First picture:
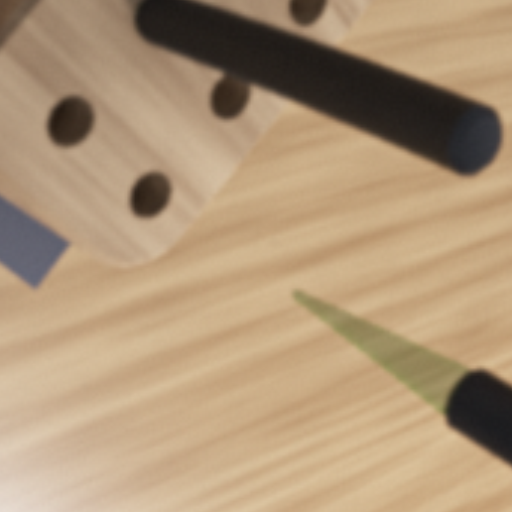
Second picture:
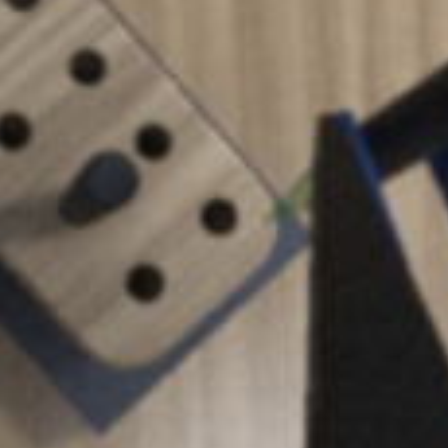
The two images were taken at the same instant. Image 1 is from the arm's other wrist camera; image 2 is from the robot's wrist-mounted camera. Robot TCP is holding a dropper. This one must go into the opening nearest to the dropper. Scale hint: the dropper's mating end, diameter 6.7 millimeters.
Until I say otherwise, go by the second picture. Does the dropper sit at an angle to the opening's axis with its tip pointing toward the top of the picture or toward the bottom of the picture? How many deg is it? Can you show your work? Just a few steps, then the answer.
Tip at (265,219)
50 mm back along its center line: (418,124)
If it were straight, that would be at (367,199)
The difference has a component of 76.8 px toward the top of the picture
At about 8.23 px/mm, that's 76.8 / 8.23 = 9.3 mm
Its back end leans asin(9.3 / 50) = 11° that way, so its tip points toward the bottom of the picture
So: Down, 11 degrees
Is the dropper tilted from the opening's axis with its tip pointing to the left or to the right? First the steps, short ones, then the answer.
Tip at (265,219)
50 mm back along its center line: (418,124)
If it were straight, that would be at (367,199)
The difference has a component of 56.6 px to the right
At about 7.99 px/mm, that's 56.6 / 7.99 = 7.1 mm
Its back end leans asin(7.1 / 50) = 8° that way, so its tip points to the left
So: Left
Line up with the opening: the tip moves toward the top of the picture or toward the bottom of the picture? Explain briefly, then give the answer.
Tip at (265,219), opening at (219,216)
Gap along the axis ≈ 38.6 mm
Pushed straight in, it lands at (219,229)
Its miss has a component of 12.4 px toward the bottom of the picture
Scale that way ≈ 4.96 px/mm
Offset = 12.4 / 4.96 = 2.5 mm
So: Up
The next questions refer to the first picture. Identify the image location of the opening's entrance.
(150,195)
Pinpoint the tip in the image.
(294,293)
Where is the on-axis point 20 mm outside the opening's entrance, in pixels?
(226,239)
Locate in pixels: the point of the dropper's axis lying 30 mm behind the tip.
(480,406)
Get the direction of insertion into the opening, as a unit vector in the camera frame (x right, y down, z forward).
[-0.61, -0.49, 0.62]
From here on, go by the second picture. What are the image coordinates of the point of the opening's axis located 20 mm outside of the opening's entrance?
(240,211)
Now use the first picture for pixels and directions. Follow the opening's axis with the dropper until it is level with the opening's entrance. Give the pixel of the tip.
(137,199)
